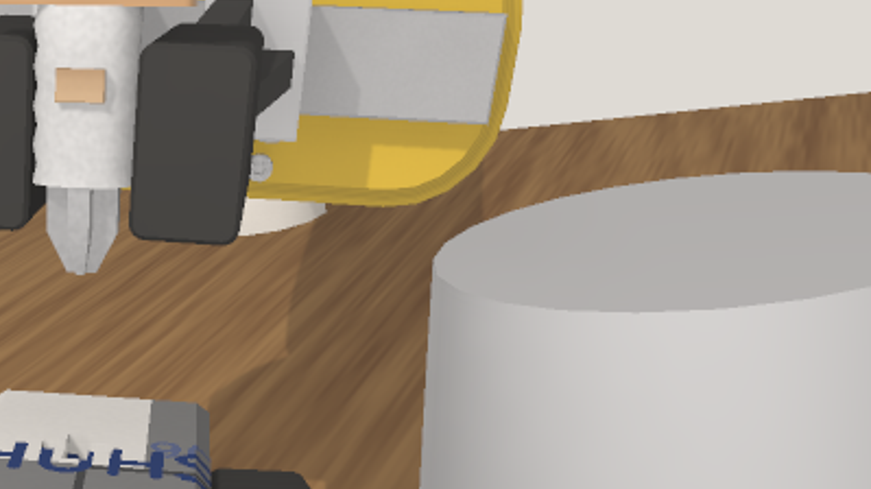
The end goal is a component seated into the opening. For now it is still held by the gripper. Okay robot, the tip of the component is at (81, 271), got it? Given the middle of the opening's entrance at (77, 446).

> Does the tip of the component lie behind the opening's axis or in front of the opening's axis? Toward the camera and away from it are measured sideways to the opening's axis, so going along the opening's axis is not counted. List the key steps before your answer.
Tip at (81, 271), opening at (77, 446)
Gap along the axis ≈ 18.5 mm
Pushed straight in, it lands at (74, 433)
Its miss has a component of 12.4 px away from the viewer
Scale that way ≈ 3.11 px/mm
Offset = 12.4 / 3.11 = 4.0 mm
So: Behind
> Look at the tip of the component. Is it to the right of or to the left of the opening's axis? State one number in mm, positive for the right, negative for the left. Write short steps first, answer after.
Tip at (81, 271), opening at (77, 446)
Gap along the axis ≈ 18.5 mm
Pushed straight in, it lands at (74, 433)
Its miss has a component of 4.2 px to the left
Scale that way ≈ 8.9 px/mm
Offset = 4.2 / 8.9 = 0.5 mm
So: -0.5
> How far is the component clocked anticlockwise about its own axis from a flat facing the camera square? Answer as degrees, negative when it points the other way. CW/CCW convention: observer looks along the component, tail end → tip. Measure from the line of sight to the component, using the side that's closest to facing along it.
-8
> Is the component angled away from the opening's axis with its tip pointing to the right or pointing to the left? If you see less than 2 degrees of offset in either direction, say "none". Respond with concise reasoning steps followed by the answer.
Tip at (81, 271)
20 mm back along its center line: (87, 73)
If it were straight, that would be at (91, 74)
The difference has a component of 4.4 px to the left
At about 9.89 px/mm, that's 4.4 / 9.89 = 0.4 mm
Its tail end leans asin(0.4 / 20) = 1° that way, so its tip points to the right
So: none
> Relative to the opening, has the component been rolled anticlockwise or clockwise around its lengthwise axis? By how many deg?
4 degrees clockwise
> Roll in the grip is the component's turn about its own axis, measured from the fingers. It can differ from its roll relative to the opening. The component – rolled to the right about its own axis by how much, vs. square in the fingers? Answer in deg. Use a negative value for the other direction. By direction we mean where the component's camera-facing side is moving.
0
